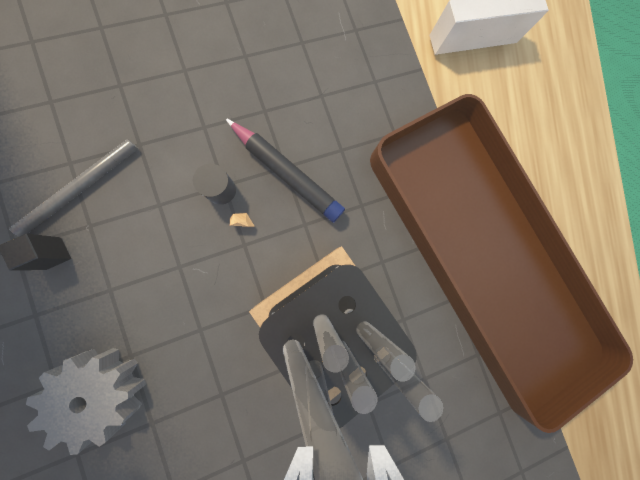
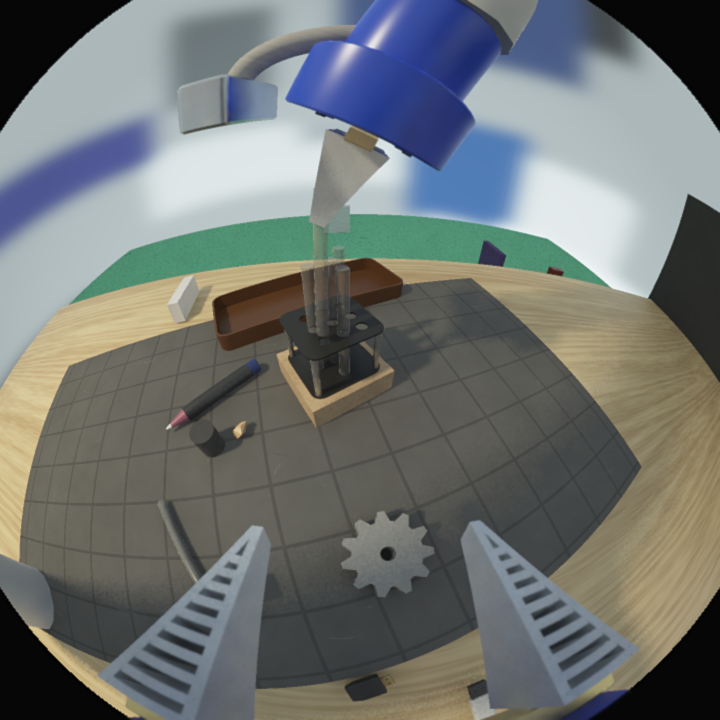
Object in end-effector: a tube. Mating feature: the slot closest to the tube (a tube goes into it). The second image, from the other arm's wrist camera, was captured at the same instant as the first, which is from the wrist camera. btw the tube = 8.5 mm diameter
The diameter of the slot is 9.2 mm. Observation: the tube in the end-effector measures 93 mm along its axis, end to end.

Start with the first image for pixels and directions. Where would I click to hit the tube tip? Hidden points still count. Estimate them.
(292, 348)
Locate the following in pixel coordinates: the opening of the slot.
(295, 343)
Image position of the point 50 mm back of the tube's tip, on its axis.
(311, 403)
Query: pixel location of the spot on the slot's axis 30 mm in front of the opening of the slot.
(295, 365)
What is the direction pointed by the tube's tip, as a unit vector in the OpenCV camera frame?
[-0.25, 0.07, 0.97]
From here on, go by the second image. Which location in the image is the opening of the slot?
(324, 340)
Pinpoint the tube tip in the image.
(322, 333)
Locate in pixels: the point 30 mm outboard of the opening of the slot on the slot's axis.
(321, 304)
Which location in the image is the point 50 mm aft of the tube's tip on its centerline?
(320, 261)
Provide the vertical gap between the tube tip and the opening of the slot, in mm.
8 mm
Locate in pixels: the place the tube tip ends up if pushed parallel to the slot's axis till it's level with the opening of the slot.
(323, 342)
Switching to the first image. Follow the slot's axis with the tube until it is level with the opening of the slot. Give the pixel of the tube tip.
(292, 343)
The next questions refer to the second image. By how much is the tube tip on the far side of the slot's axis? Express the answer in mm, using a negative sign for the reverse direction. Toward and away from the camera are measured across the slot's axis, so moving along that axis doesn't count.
-2
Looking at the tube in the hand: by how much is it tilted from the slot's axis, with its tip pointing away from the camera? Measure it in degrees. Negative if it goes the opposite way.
-7
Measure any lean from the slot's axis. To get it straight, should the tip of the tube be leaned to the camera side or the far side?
Lean it 7° to the far side.
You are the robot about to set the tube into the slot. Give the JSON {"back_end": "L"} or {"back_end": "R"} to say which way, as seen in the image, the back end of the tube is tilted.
{"back_end": "R"}
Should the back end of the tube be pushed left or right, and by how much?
Left, 3°
